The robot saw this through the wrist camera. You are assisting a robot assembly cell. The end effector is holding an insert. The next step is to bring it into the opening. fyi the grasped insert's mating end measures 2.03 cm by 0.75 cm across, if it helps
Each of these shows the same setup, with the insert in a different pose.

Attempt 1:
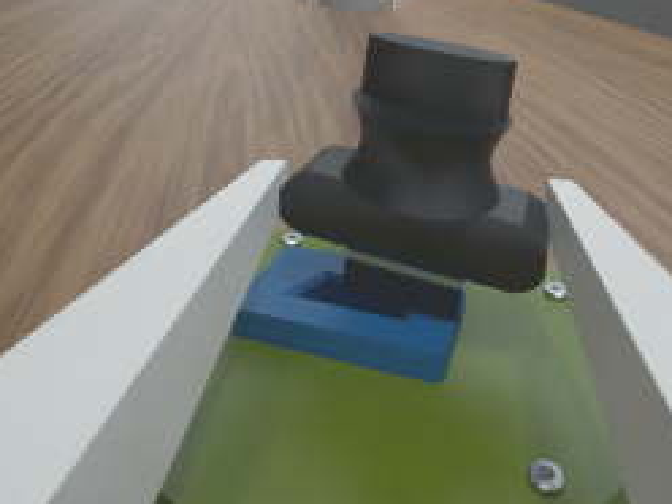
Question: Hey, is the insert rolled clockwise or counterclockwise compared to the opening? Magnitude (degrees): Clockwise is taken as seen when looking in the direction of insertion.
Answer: 0.0°
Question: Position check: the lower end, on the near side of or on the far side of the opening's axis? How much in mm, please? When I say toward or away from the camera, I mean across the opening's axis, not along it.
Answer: Near side, 2 mm
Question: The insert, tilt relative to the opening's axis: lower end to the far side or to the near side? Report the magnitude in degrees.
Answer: Far side, 2.8°
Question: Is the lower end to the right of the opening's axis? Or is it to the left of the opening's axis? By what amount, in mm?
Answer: Right, 8 mm
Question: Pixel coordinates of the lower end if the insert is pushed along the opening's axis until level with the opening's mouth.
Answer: (403, 300)

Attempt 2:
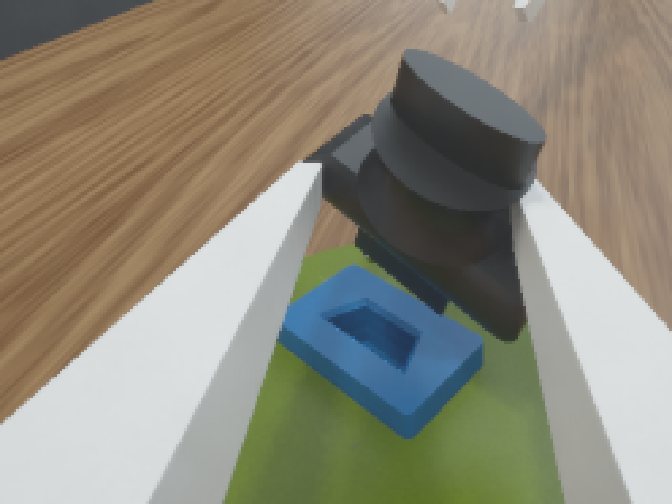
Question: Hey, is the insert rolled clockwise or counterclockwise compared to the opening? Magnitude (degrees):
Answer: Counterclockwise, 7.4°
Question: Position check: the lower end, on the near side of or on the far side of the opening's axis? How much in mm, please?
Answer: Near side, 4 mm
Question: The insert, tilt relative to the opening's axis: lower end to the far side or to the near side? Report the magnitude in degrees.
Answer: Far side, 22.2°
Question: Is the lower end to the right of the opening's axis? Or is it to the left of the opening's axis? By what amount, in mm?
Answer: Right, 6 mm
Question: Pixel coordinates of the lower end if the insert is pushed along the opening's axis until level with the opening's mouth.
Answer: (410, 340)

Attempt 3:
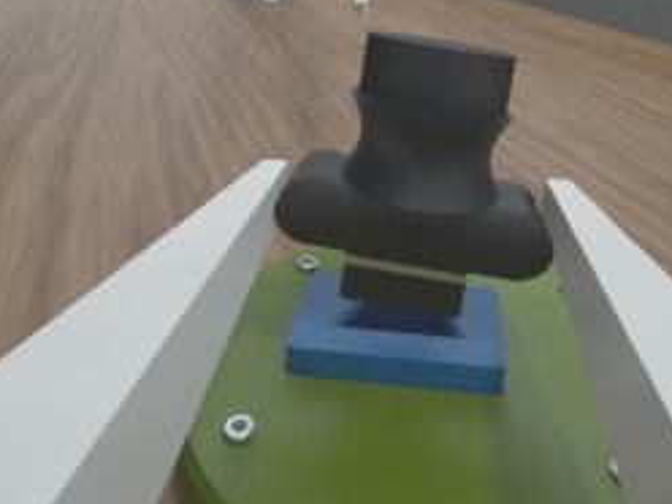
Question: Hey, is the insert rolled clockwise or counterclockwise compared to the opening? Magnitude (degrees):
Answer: Counterclockwise, 1.1°
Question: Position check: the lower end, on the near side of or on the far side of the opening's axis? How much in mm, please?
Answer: Near side, 5 mm
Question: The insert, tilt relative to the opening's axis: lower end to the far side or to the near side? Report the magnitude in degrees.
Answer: Near side, 2.2°
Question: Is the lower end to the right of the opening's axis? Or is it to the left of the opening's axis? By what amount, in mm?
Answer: 0 mm
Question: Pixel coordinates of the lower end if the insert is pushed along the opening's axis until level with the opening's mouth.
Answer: (398, 332)

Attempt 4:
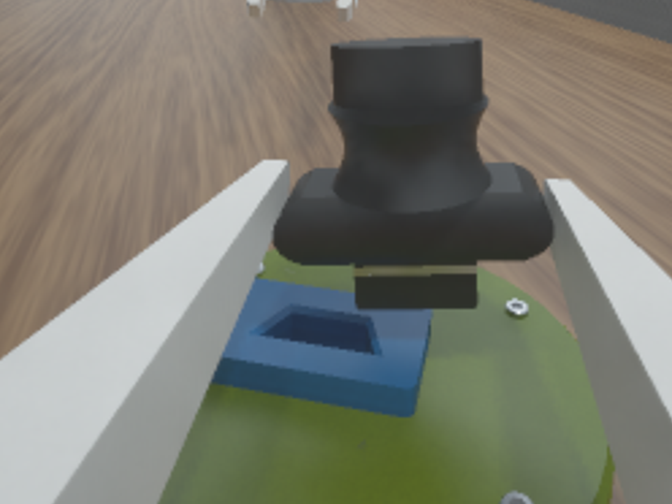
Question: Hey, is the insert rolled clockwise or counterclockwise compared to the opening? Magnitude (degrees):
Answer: Counterclockwise, 7.3°
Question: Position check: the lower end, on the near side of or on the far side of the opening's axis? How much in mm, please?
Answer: Near side, 3 mm
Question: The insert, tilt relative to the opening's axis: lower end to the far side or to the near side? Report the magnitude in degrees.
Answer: Near side, 1.5°
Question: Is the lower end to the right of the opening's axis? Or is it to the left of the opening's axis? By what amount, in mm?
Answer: Right, 16 mm
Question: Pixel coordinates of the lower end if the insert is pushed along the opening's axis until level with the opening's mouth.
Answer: (414, 340)

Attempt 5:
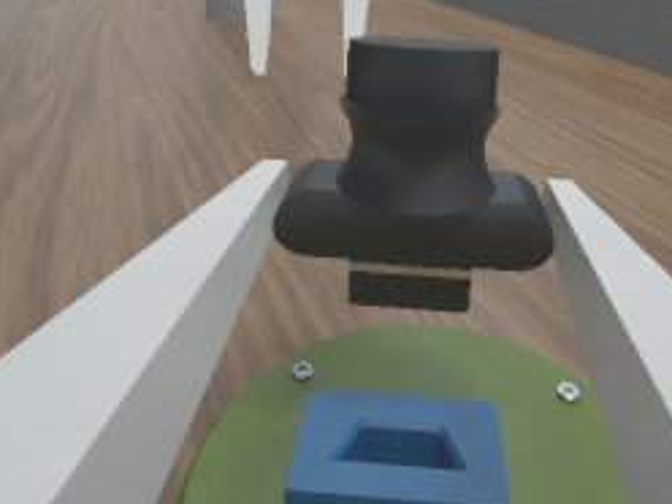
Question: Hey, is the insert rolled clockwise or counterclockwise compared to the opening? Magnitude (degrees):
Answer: 0.0°
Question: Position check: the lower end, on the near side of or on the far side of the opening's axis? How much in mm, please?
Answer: 0 mm
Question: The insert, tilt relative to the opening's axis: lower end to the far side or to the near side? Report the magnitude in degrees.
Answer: Near side, 0.1°
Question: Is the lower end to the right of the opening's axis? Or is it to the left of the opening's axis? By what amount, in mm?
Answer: 0 mm
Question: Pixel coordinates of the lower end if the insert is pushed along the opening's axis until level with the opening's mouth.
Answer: (400, 441)

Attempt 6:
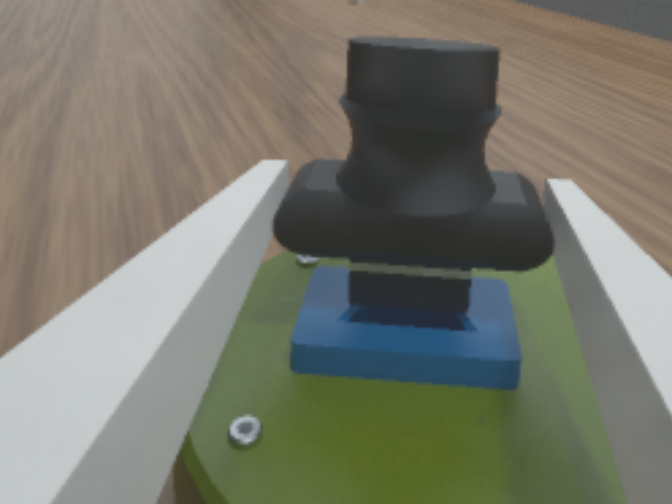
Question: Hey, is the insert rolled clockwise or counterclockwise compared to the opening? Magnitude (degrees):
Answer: 0.0°
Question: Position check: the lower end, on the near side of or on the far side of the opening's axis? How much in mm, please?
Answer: 0 mm
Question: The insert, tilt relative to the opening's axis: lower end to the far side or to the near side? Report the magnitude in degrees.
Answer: 0.0°
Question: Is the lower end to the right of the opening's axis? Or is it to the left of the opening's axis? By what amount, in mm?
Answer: 0 mm
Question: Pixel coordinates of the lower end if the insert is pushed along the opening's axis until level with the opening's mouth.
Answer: (408, 308)

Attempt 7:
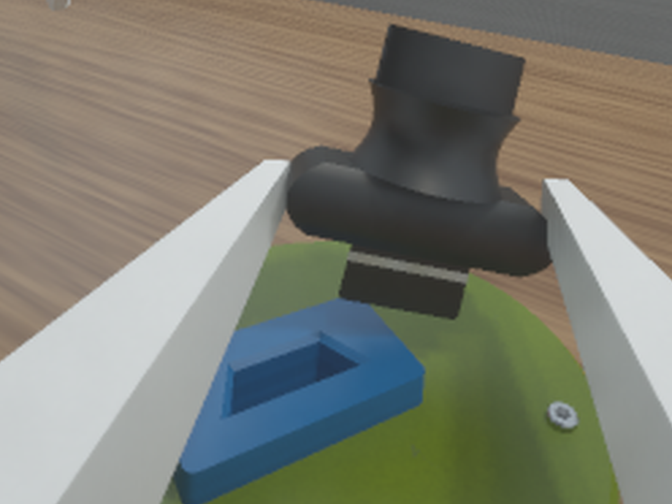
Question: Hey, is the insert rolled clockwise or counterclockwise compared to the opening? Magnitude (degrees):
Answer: Clockwise, 24.9°
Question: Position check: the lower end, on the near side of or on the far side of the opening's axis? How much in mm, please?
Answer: Far side, 10 mm
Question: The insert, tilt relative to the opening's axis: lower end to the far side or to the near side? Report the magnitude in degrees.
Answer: Near side, 12.3°
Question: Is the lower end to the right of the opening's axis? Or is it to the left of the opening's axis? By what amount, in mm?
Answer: Right, 16 mm
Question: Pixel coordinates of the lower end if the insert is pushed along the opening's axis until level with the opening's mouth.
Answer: (392, 326)

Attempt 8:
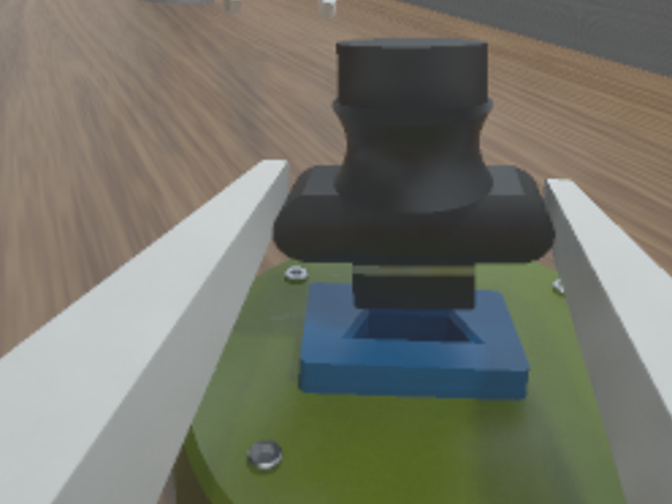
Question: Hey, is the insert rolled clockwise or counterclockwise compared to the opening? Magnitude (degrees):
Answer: Clockwise, 6.4°
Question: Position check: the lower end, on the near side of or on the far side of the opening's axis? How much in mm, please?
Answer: 0 mm
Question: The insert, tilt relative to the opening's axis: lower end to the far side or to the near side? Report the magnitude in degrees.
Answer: Far side, 0.9°
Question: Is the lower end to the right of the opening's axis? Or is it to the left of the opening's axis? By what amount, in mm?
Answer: 0 mm
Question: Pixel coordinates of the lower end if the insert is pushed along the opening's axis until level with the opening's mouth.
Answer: (412, 323)
